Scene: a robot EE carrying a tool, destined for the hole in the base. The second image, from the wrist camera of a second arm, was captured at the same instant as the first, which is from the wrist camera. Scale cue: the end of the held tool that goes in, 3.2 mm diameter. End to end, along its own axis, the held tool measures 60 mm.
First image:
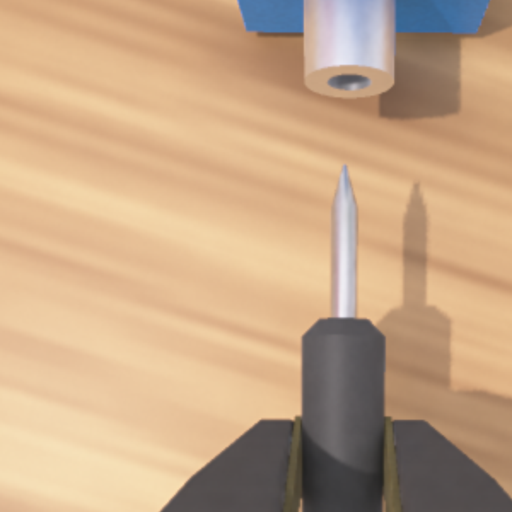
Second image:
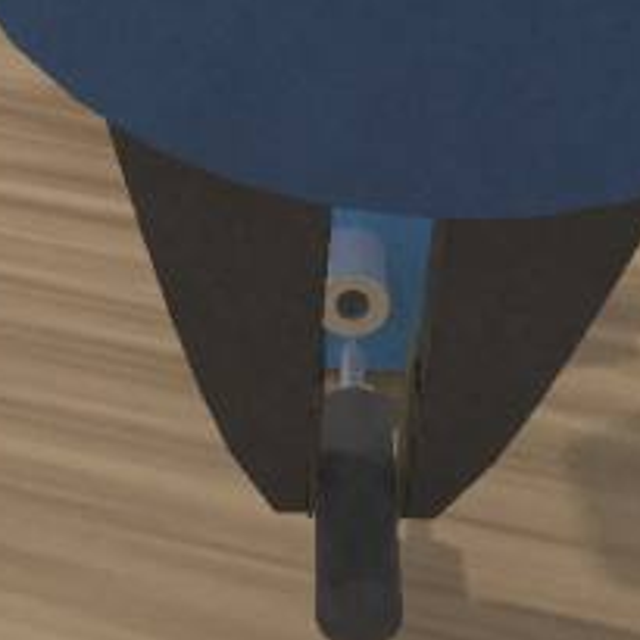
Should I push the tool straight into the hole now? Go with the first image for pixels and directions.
Yes. It's lined up and straight, so push it straight in.
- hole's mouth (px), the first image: (349,82)
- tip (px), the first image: (344,165)
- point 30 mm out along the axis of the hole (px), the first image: (348,349)
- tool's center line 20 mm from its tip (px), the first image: (343,342)
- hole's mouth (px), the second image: (352,305)
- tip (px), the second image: (350,337)
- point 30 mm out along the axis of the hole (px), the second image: (357,430)
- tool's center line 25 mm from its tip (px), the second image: (354,445)
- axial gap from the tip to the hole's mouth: 9.1 mm
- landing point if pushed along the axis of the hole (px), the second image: (349,302)
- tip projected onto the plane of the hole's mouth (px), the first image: (345,80)
